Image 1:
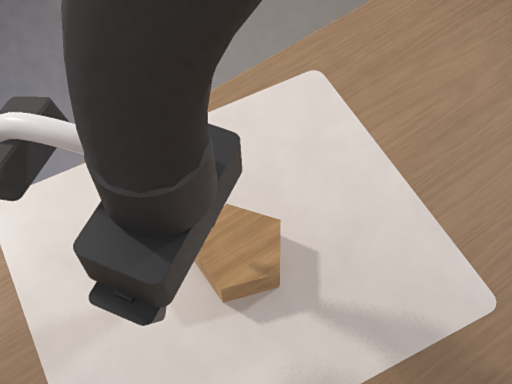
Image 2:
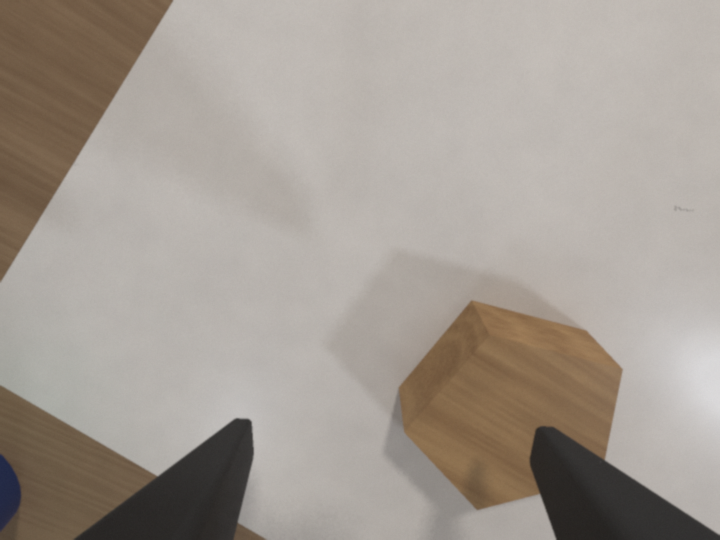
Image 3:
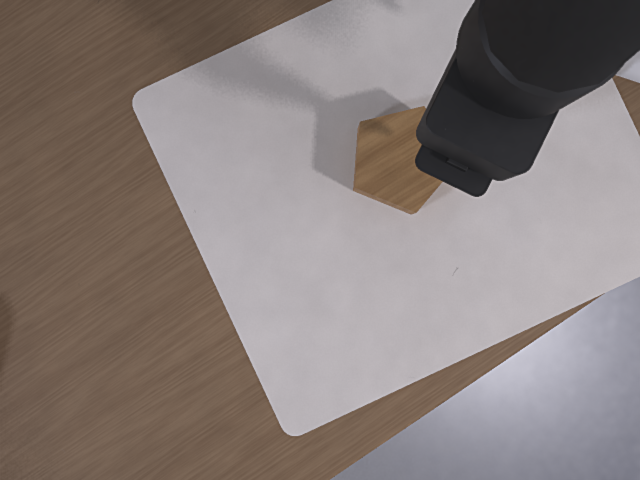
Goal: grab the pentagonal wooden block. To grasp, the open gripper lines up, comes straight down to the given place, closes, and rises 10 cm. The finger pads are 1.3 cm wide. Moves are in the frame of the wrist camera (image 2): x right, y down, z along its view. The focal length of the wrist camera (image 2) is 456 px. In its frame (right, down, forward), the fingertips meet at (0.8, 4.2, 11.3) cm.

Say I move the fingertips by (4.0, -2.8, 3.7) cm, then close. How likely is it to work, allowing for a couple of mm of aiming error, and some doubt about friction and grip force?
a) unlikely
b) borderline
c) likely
a

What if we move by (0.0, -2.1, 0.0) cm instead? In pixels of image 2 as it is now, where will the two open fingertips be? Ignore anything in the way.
(253, 351) and (532, 358)
